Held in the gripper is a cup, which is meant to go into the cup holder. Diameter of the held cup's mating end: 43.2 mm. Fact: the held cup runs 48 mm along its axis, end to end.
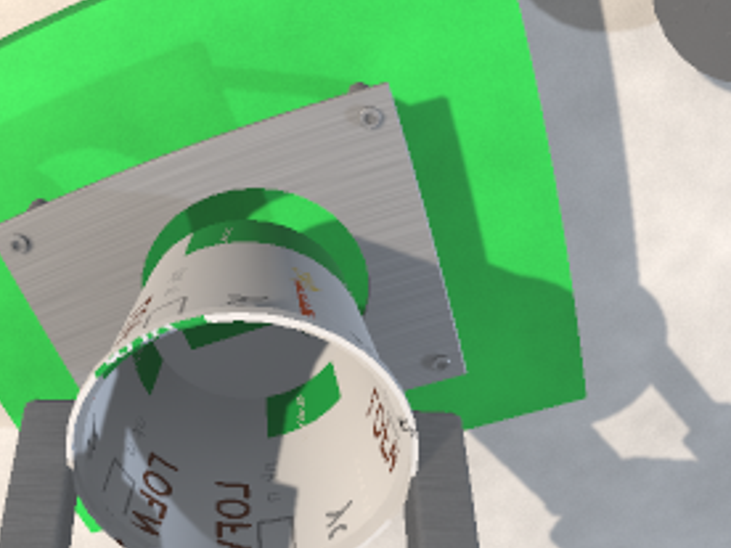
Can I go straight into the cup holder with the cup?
Yes. It's lined up and straight, so slide it straight in.
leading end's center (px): (247, 315)
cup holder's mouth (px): (254, 294)
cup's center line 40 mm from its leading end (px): (242, 435)
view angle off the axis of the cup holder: 29 degrees
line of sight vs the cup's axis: 30 degrees
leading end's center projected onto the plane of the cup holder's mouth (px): (248, 293)
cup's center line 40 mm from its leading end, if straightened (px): (242, 435)
